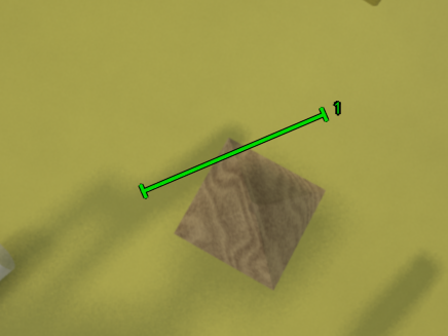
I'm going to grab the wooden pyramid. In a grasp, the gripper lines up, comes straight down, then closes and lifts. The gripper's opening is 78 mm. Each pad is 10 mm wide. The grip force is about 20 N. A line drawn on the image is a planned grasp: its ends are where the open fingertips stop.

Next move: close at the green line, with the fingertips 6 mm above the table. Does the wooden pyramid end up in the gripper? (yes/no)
no
